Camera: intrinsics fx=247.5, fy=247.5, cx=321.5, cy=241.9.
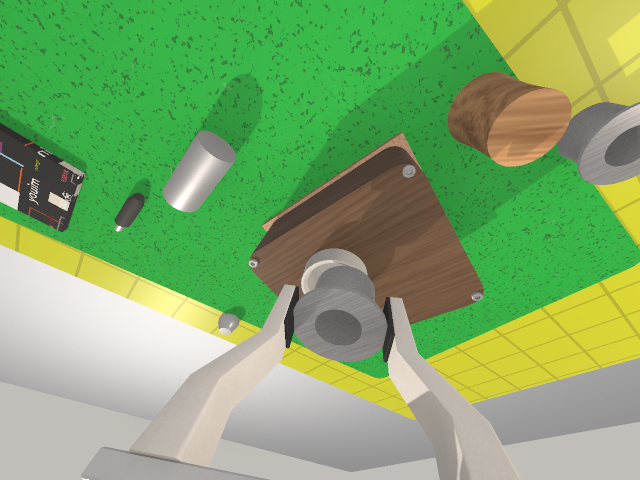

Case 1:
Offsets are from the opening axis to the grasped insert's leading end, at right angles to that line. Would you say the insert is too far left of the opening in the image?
No
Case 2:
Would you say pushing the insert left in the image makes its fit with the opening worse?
No
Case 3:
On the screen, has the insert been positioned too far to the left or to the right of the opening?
It has been positioned too far to the right.
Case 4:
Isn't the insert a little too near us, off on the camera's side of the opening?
Yes
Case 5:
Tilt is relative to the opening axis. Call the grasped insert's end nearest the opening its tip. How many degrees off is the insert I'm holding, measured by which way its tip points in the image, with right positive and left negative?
3.6°
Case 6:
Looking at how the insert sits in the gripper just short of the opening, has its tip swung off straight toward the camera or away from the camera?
Its tip has swung 4.0° away from the camera.
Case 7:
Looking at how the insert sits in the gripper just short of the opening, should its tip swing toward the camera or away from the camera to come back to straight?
Its tip should swing 4.0° toward the camera.
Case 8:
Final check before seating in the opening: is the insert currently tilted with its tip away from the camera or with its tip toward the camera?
It is tilted with its tip 4.0° away from the camera.
